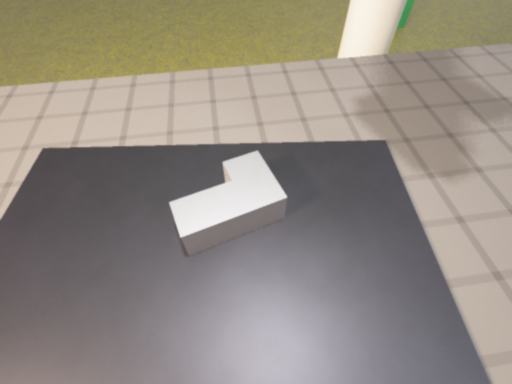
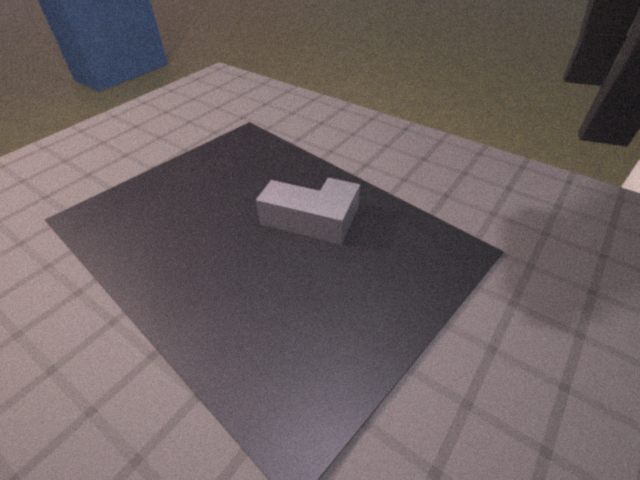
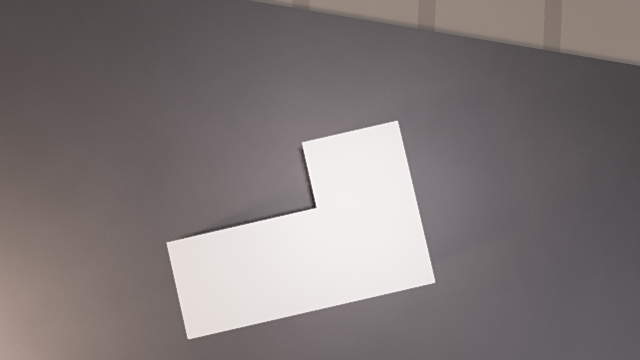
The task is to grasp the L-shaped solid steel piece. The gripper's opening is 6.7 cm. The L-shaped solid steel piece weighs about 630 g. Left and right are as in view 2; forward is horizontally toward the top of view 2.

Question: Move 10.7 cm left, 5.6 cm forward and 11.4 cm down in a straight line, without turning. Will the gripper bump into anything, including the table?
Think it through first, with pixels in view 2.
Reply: Path of the gripper's tip: [591, 107] to [379, 199]
Height above the table: 12.9 cm to 1.5 cm
Nothing is in the way.
Answer: No
